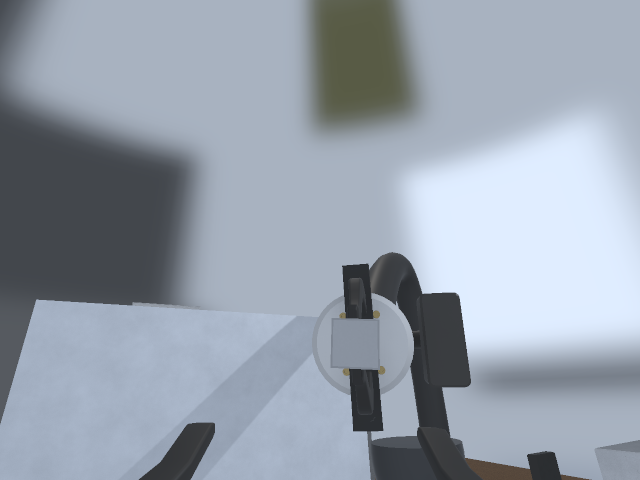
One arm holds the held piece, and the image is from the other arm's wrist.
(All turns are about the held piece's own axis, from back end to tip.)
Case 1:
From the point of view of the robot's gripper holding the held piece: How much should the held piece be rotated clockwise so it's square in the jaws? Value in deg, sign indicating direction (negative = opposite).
5
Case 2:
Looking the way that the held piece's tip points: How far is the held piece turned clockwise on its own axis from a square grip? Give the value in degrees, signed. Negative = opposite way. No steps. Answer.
-5
